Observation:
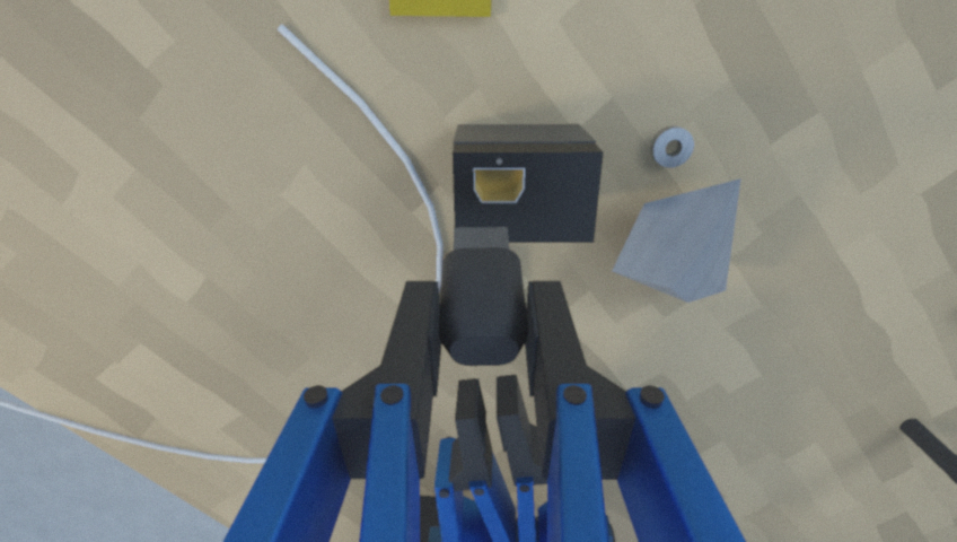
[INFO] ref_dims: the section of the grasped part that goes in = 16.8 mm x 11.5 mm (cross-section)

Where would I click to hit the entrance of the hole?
(498, 185)
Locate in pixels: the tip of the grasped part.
(480, 241)
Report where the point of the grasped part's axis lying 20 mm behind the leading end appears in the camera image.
(482, 284)
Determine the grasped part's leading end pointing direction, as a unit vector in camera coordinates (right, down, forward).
[-0.02, -0.68, 0.73]
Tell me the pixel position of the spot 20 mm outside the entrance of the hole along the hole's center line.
(500, 203)
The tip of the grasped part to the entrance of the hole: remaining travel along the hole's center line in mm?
27.2 mm
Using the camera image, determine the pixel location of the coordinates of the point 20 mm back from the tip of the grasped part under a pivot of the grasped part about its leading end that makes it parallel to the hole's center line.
(480, 268)
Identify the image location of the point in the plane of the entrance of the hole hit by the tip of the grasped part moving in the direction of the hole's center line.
(480, 212)
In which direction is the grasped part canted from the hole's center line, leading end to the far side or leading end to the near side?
Near side
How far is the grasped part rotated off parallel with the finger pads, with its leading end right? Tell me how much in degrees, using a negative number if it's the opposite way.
-1
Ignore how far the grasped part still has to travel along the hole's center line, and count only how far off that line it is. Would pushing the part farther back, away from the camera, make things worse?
Yes
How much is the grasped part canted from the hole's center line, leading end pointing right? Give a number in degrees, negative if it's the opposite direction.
-1
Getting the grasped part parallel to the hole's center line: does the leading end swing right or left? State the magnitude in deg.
1° right
